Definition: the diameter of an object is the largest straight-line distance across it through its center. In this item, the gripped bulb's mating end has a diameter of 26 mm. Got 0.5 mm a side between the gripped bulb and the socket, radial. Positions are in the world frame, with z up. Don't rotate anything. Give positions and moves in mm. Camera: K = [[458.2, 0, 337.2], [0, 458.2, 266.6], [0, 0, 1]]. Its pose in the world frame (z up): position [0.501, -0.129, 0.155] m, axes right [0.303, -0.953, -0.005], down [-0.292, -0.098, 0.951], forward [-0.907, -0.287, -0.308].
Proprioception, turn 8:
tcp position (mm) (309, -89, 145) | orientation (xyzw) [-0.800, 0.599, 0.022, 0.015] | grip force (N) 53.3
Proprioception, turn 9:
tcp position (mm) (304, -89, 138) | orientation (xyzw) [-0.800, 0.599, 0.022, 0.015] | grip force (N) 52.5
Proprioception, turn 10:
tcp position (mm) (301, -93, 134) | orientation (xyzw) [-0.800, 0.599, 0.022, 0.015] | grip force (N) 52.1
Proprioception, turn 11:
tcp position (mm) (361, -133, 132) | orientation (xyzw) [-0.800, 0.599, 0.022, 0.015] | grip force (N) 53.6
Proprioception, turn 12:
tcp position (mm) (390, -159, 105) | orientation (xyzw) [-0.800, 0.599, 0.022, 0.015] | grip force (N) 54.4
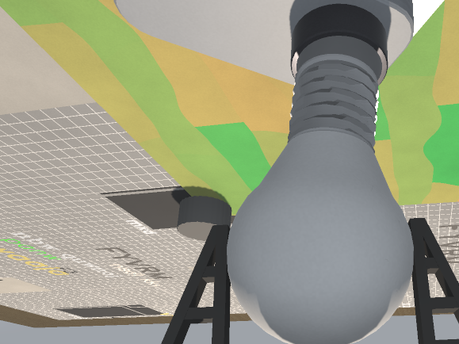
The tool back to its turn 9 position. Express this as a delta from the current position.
(-86, 70, 33)
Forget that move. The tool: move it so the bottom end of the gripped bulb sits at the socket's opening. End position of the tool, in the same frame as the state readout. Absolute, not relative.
(387, -161, 97)
